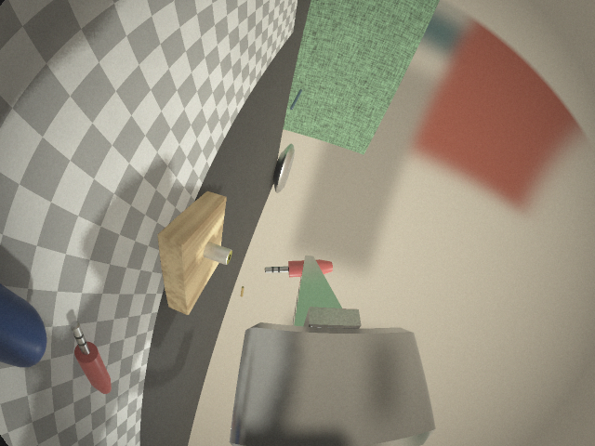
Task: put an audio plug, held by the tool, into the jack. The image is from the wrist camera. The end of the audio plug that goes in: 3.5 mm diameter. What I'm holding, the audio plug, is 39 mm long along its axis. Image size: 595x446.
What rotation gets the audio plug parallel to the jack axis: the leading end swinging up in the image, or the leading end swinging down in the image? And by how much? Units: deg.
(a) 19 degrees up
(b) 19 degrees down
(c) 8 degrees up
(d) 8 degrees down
a
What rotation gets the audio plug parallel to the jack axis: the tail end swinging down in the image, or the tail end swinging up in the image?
down
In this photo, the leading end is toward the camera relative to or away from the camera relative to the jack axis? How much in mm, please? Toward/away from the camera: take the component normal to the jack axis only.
Unclear from this view: somewhere between 5.0 mm toward and 8.0 mm away. A closer look or another angle would help.
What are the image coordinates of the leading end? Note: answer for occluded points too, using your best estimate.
(264, 270)
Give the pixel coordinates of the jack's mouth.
(229, 257)
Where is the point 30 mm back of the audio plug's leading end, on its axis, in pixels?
(316, 267)
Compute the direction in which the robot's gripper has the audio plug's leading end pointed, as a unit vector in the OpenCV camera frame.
[-0.99, 0.03, -0.13]
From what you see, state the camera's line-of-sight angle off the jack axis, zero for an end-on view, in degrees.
78 degrees
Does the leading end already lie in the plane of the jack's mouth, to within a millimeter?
no
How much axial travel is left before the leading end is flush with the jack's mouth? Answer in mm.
22.4 mm
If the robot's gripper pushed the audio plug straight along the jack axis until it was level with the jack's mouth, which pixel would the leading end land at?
(228, 258)
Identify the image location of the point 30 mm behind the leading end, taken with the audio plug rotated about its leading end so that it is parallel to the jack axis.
(314, 284)
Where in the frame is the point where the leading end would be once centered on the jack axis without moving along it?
(265, 268)
